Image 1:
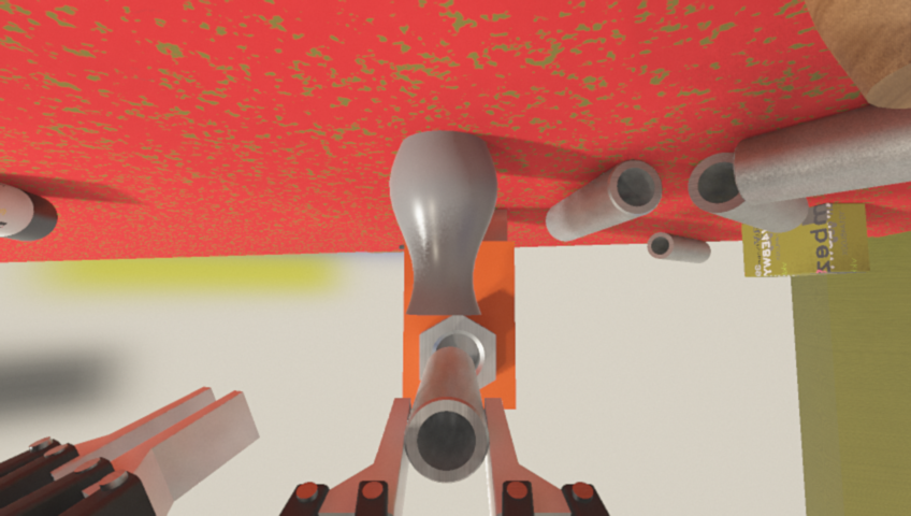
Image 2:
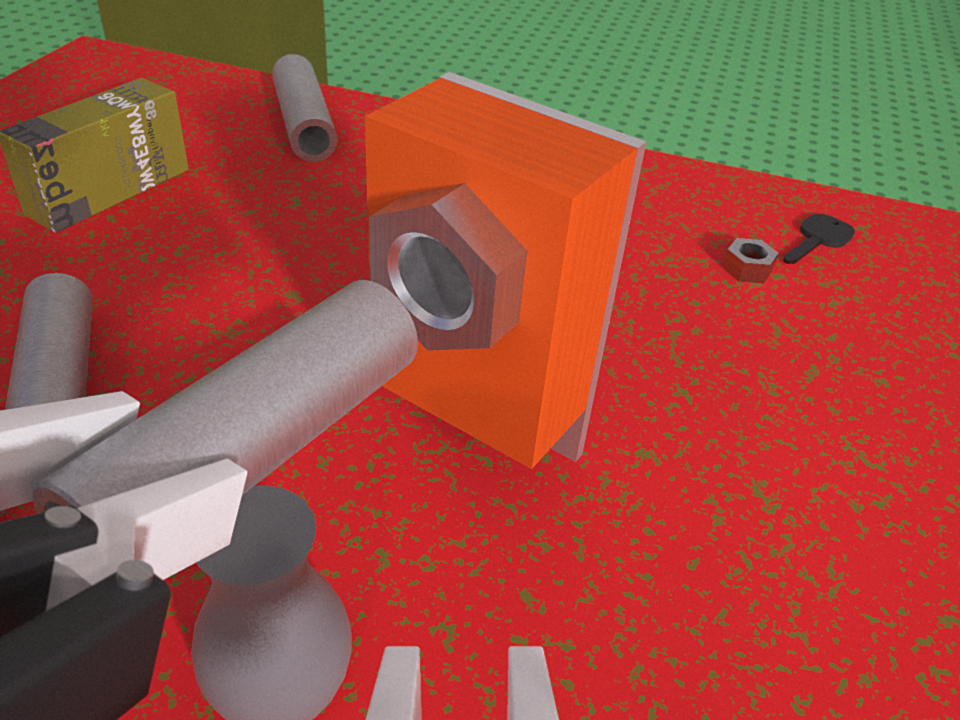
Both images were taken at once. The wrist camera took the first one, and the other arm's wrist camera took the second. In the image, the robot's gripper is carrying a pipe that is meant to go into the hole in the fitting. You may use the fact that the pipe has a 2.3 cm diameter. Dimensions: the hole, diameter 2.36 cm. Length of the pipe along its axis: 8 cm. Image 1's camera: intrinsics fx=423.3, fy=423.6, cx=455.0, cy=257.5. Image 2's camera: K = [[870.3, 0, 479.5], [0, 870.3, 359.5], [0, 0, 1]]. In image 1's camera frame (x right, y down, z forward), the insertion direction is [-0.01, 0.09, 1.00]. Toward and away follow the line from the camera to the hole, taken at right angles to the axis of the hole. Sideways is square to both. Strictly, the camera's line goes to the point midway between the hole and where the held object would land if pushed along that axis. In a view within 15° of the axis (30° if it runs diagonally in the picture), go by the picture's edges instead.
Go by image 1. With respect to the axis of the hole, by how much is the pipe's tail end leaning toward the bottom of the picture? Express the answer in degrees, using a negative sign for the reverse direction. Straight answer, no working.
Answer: 3

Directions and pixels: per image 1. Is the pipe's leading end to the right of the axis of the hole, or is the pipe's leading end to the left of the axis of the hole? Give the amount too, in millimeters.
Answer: 4 mm left

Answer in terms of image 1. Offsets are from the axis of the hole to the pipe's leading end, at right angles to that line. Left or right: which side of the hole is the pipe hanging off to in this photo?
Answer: left

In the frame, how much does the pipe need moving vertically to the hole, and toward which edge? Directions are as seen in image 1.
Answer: 3 mm, toward the top edge

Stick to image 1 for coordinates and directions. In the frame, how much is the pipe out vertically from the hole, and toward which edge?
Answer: 3 mm, toward the bottom edge
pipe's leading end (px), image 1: x=450, y=372
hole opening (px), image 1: x=457, y=357
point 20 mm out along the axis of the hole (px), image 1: x=458, y=363
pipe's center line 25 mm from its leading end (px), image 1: x=449, y=386
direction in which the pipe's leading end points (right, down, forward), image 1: [0.00, 0.04, 1.00]
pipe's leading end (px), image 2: x=378, y=325
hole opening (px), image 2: x=429, y=282
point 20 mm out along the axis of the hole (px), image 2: x=378, y=320
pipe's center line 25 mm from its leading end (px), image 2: x=302, y=378
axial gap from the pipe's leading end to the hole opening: 24 mm
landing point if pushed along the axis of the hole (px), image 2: x=441, y=277
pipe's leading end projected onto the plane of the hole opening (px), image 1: x=450, y=363
